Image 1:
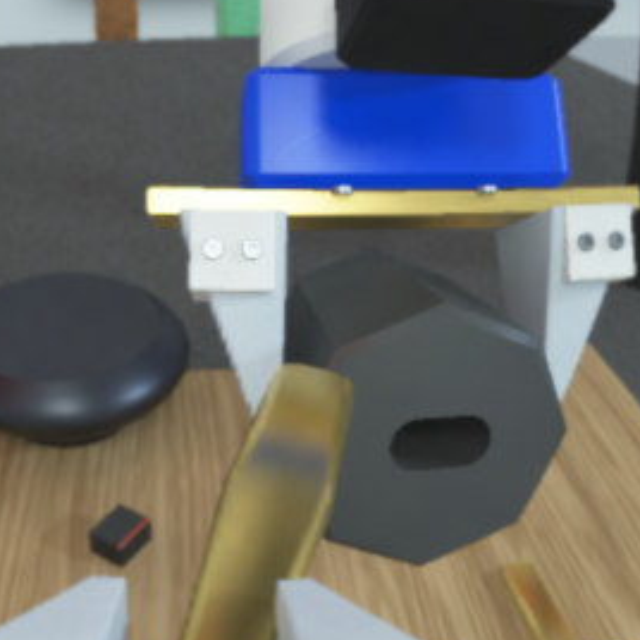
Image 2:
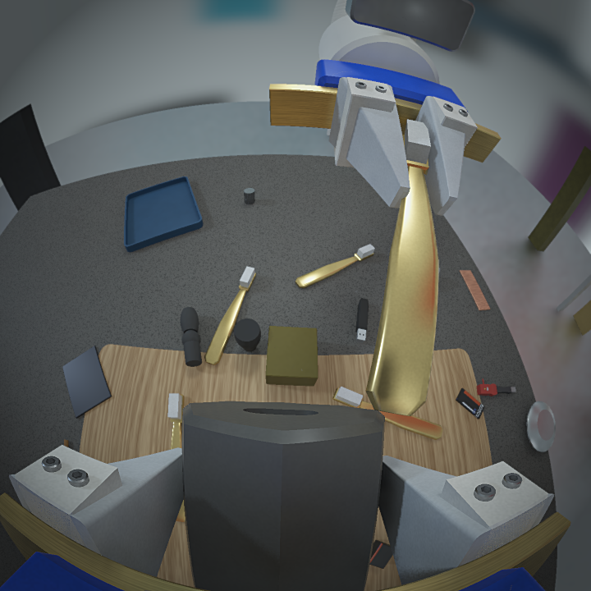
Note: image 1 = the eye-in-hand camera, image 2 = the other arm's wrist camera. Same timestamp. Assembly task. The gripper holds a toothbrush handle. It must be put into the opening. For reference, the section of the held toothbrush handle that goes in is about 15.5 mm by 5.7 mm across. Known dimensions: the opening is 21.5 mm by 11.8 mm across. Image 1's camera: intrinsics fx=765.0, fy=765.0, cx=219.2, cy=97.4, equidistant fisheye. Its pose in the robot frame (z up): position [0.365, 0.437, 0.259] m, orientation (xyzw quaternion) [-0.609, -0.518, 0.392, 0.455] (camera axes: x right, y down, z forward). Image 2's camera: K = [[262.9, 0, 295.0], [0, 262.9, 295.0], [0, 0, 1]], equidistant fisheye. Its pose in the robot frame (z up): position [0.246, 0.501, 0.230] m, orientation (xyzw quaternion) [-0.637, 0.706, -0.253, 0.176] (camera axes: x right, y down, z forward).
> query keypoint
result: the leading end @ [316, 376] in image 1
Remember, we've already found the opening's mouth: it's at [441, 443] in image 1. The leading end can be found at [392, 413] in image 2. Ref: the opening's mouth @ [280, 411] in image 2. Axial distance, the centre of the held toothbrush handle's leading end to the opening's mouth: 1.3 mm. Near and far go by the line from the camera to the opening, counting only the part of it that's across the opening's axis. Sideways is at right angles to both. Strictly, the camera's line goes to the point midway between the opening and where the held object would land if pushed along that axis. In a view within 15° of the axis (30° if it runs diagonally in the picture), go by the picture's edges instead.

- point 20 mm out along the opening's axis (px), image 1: [472, 486]
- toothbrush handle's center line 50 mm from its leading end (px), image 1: [268, 523]
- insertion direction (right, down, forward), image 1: [-0.02, 0.03, 1.00]
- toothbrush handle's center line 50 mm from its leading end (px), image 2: [415, 243]
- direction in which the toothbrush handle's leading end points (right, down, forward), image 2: [-0.28, 0.88, -0.38]
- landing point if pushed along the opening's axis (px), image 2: [392, 418]
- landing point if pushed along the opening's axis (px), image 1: [315, 374]
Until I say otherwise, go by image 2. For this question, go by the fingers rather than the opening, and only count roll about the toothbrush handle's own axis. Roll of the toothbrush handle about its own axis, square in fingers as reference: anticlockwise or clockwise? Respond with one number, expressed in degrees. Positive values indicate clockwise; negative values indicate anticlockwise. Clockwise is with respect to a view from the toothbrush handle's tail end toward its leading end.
+9.8
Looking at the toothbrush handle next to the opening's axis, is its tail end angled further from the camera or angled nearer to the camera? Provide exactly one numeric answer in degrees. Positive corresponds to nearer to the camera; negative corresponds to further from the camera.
-7.6
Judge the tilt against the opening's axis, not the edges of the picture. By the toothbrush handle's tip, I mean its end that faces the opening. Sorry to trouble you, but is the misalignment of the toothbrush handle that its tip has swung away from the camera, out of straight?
No
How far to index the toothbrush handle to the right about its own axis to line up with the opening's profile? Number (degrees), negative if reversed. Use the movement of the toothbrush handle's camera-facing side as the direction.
+10.5
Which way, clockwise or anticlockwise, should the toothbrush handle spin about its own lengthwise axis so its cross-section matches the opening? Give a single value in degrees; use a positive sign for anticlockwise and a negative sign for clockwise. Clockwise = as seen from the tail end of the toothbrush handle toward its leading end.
+10.5
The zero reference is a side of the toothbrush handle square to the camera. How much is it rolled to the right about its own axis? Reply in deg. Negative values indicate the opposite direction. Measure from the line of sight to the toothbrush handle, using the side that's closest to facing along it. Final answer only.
+13.2
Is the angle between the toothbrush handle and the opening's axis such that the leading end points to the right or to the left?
left
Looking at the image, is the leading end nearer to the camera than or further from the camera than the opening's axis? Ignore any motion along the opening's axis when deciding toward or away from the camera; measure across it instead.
nearer
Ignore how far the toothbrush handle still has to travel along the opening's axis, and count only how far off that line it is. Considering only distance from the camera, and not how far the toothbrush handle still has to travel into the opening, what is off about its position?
It is too close to the camera
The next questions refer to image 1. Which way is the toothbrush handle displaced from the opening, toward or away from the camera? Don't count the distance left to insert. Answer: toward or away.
toward
